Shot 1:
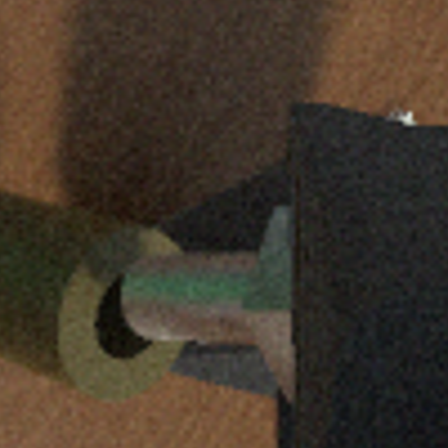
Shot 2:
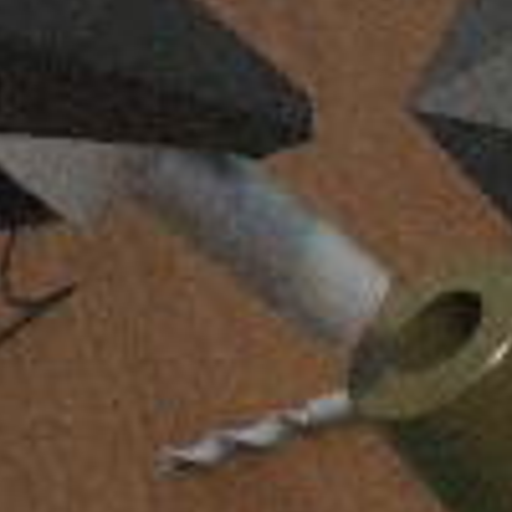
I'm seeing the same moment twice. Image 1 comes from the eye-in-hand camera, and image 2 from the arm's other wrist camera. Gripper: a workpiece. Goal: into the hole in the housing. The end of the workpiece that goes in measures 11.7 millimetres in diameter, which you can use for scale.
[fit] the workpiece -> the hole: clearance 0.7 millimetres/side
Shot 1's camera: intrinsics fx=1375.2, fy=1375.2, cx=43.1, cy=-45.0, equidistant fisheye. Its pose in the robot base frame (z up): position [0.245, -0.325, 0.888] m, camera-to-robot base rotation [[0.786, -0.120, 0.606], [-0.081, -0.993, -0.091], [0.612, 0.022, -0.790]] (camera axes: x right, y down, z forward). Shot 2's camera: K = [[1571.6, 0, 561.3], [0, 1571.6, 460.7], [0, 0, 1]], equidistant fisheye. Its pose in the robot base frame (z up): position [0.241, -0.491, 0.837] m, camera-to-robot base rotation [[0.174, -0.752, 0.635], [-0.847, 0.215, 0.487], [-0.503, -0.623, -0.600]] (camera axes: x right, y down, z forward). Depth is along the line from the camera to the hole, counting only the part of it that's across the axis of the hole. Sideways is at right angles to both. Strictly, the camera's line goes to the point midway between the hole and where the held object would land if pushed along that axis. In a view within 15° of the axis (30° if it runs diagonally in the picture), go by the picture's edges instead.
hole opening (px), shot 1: [130, 315]
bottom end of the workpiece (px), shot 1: [155, 296]
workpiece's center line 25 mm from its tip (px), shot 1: [282, 297]
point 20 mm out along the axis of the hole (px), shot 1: [230, 347]
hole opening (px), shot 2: [435, 331]
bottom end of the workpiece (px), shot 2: [354, 309]
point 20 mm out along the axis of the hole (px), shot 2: [336, 209]
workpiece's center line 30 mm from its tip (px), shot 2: [151, 148]
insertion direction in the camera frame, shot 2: [0.50, 0.62, 0.60]
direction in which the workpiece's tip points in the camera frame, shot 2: [0.68, 0.54, 0.50]
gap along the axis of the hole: 8 mm
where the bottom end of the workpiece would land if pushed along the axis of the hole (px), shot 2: [394, 356]
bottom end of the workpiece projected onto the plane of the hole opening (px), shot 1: [116, 284]
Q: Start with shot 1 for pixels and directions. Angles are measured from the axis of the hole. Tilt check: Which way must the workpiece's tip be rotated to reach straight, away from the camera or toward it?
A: The tip must be rotated 8° toward the camera.
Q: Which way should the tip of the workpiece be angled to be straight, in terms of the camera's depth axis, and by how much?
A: Toward the camera, 8°
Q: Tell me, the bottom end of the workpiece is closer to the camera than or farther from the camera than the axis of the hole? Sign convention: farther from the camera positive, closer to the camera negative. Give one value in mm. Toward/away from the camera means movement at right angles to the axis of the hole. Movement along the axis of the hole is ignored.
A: -5
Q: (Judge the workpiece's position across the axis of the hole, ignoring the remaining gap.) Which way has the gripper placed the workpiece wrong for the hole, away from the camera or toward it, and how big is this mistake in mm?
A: Toward the camera, 5 mm.
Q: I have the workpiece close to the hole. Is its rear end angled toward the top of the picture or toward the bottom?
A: Top
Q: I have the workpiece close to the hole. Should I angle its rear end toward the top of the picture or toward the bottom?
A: Bottom
